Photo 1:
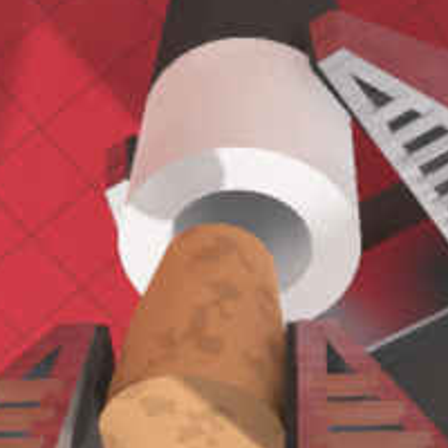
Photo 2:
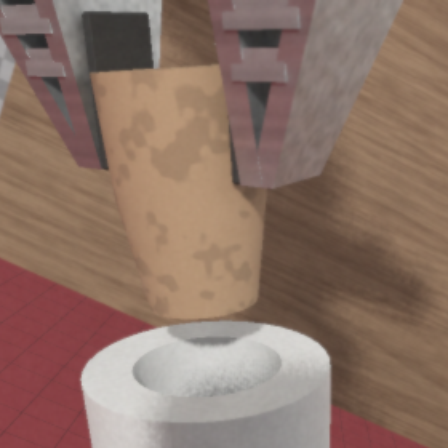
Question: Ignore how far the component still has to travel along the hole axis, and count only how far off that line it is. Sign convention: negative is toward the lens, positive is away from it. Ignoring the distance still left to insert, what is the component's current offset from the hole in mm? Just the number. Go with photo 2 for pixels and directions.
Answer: 3
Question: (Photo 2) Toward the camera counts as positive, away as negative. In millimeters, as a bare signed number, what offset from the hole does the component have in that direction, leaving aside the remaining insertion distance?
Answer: -3
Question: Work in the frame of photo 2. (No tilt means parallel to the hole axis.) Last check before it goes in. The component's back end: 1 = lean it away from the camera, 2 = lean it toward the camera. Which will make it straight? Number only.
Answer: 2
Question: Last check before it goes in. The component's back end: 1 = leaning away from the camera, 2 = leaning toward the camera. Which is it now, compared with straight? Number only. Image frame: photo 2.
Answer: 1
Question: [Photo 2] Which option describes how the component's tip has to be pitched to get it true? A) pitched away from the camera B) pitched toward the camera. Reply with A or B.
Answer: A
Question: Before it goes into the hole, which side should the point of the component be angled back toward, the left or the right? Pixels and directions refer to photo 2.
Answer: It should be angled back toward the left.
